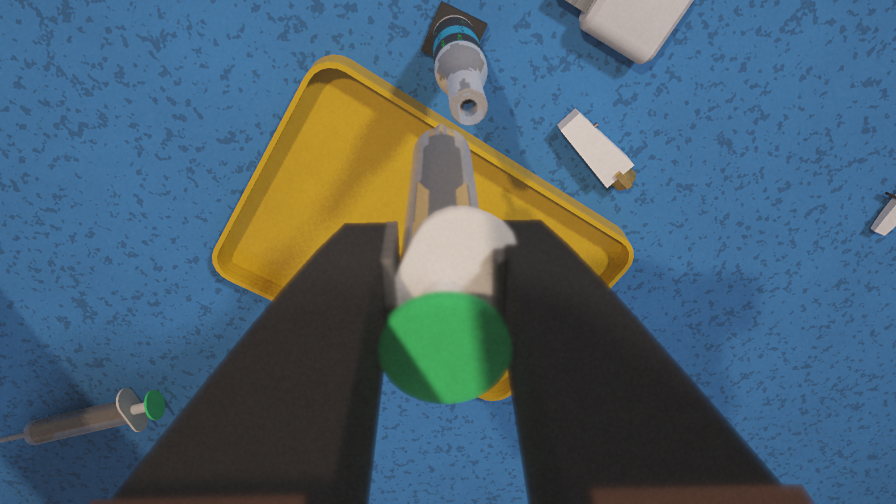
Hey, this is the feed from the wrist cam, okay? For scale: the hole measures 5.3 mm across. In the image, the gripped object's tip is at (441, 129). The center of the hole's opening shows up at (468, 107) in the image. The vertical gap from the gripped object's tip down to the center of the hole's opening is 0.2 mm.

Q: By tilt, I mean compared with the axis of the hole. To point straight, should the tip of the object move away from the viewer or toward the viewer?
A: toward
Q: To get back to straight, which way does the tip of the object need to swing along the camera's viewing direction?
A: Toward the camera
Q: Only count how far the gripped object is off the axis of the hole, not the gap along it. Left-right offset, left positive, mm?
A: 9.0 mm
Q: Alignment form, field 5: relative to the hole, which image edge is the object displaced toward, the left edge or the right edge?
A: Left edge
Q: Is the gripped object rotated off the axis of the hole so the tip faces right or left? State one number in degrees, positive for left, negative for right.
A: -1
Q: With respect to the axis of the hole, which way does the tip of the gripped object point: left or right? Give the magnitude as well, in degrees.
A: Right, 1°
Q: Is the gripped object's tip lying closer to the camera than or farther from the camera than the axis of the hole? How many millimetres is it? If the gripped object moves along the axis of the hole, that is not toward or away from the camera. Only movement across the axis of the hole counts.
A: Farther, 5.1 mm
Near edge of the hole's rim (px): (467, 99)
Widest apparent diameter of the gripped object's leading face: 11 px
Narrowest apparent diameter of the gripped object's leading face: 10 px
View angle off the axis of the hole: 17°
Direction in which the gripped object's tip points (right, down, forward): [-0.02, -0.47, 0.88]
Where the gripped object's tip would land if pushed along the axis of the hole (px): (441, 128)
